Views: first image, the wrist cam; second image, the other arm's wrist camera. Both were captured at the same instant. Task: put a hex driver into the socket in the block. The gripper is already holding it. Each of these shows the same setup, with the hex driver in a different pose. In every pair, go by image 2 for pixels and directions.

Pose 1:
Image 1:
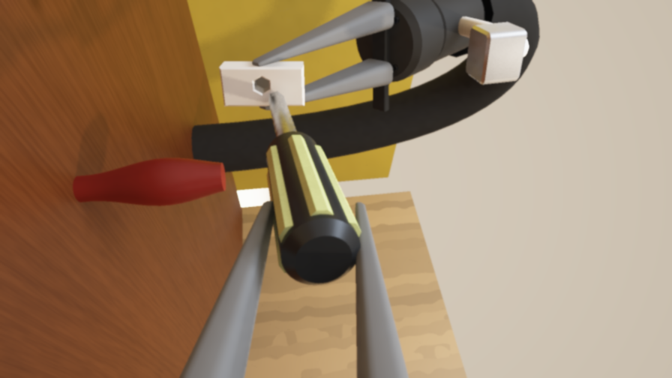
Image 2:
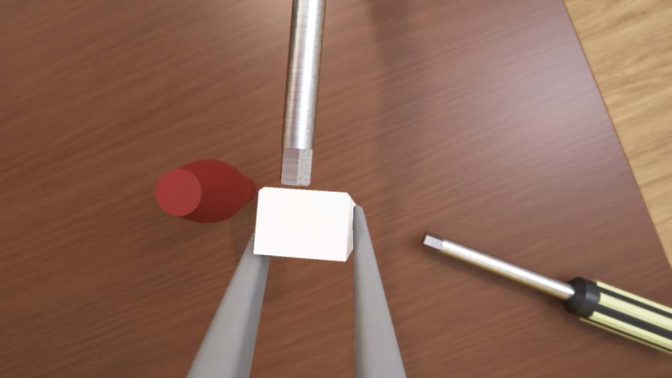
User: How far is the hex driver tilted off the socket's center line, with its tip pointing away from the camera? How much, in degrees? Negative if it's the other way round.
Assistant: +9
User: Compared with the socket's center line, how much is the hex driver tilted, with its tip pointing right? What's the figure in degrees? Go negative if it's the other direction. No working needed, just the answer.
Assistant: 0
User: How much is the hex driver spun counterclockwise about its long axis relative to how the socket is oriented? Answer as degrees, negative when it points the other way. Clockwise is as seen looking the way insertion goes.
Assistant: -11
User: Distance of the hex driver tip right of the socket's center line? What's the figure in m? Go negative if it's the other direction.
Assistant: -0.0078
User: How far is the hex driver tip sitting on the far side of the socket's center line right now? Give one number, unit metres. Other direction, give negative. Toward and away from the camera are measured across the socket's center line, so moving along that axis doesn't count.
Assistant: -0.0065
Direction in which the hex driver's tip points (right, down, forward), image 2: [-0.09, 0.99, 0.07]
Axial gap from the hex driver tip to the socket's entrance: 0.0024 m

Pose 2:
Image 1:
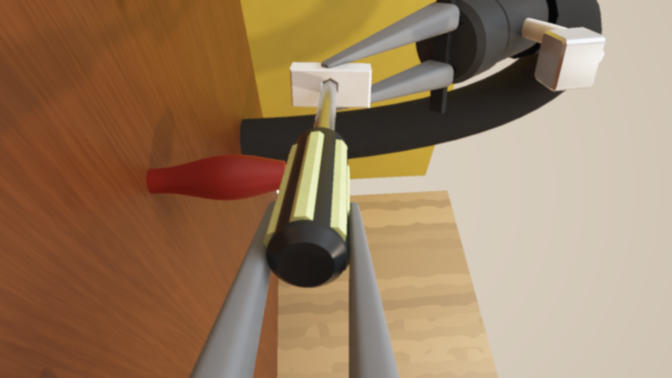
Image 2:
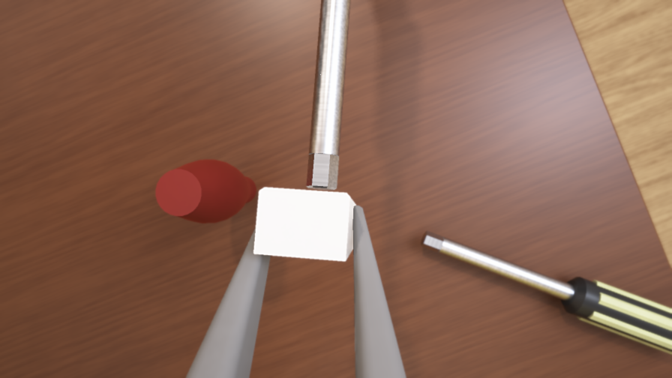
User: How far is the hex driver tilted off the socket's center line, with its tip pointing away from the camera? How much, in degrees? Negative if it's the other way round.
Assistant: 0
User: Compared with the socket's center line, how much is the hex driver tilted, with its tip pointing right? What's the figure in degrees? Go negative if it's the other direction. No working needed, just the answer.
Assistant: 0
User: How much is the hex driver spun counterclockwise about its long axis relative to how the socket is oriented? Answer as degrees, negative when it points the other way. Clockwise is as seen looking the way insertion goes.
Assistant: 0
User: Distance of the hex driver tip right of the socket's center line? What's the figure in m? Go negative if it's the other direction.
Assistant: 0.0000
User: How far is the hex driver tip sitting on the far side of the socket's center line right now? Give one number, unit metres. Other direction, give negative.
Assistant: 0.0000
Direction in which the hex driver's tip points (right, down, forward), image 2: [-0.07, 0.99, -0.08]
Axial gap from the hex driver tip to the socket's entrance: 0.0022 m
